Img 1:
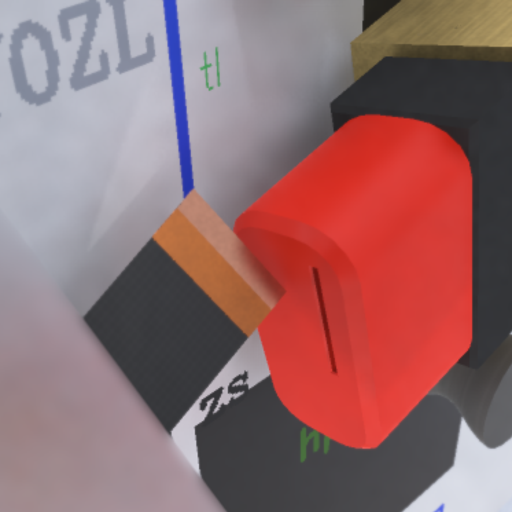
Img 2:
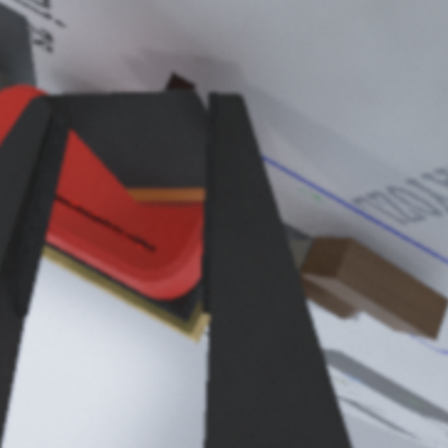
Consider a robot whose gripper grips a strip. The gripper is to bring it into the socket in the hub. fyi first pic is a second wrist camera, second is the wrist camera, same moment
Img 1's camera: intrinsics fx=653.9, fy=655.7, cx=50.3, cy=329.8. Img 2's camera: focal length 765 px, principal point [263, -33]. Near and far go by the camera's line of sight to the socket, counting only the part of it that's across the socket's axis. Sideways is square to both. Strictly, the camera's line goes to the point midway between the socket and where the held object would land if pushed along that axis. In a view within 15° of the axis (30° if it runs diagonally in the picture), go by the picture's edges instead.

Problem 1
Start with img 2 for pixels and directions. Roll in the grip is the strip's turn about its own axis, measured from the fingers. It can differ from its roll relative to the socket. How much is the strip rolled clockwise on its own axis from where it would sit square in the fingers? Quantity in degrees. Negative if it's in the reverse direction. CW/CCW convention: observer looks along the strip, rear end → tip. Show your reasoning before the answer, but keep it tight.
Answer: Across its tip, its midline runs from [143, 205] to [255, 205]
Square in the fingers, that would run from [143, 209] to [255, 201]
So it's rolled about 4° clockwise
So: 4
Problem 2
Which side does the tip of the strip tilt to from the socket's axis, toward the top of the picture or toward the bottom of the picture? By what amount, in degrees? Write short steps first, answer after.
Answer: Tip at [198, 205]
30 mm back along its center line: [155, 146]
If it were straight, that would be at [188, 164]
The difference has a component of 19.3 px toward the top of the picture
At about 6.1 px/mm, that's 19.3 / 6.1 = 3.2 mm
Its rear end leans asin(3.2 / 30) = 6° that way, so its tip points toward the bottom of the picture
So: 6 degrees down
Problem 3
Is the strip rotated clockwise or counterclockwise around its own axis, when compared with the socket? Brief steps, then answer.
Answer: Across its tip, its midline runs from [143, 205] to [255, 205]
Matched to the socket, that would run from [151, 183] to [248, 228]
So it's rolled about 23° counterclockwise
So: counterclockwise
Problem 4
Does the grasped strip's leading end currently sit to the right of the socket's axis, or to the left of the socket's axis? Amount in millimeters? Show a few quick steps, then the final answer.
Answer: Tip at [198, 205], socket at [102, 221]
Gap along the axis ≈ 2.9 mm
Pushed straight in, it lands at [199, 208]
Its miss has a component of 96.3 px right
Scale that way ≈ 5.06 px/mm
Offset = 96.3 / 5.06 = 19.0 mm
So: 19.0 mm right
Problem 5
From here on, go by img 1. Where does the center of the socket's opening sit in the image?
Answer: [324, 324]
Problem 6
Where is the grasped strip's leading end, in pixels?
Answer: [241, 241]
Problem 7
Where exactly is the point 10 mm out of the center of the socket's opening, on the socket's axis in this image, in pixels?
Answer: [283, 363]
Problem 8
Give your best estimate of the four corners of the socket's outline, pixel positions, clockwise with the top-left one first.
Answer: [310, 267], [316, 269], [336, 374], [331, 372]
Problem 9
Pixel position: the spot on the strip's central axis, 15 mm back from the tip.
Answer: [181, 313]
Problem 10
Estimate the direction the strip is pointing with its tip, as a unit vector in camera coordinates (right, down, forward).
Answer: [0.65, -0.75, 0.09]
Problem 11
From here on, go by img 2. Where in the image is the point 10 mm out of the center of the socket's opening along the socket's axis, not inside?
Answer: [93, 210]
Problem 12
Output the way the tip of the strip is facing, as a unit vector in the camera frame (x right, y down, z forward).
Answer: [0.17, 0.57, 0.80]
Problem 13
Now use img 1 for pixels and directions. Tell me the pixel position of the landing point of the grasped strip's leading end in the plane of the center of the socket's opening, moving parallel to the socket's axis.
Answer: [253, 230]
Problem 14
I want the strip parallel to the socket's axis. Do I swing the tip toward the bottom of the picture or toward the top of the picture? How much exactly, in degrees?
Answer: 7 degrees down
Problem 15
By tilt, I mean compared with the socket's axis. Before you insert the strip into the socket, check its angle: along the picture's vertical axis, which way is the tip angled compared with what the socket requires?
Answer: Up
